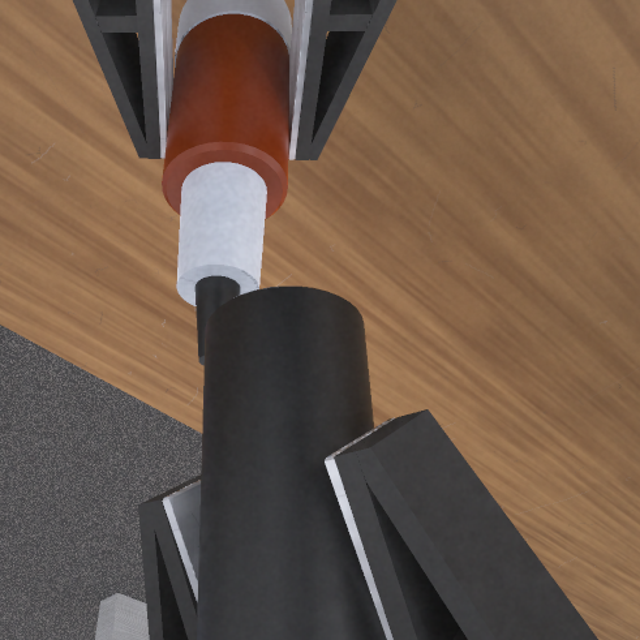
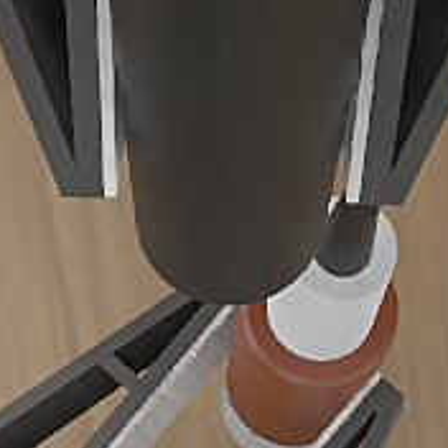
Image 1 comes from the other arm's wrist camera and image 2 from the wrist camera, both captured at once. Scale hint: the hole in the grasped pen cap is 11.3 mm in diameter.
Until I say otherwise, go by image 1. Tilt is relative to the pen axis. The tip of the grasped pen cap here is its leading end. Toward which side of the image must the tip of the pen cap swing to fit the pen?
Right
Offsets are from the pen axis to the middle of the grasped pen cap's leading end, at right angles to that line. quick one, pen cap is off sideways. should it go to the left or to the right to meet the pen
to the left
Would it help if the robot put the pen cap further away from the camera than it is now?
Yes
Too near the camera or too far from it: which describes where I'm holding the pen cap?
Too near the camera.
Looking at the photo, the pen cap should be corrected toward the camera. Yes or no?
No
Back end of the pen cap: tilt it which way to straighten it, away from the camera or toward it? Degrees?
Away from the camera, 2°
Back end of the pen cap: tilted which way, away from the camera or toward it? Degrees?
Toward the camera, 2°
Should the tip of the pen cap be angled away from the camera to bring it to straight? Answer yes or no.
no
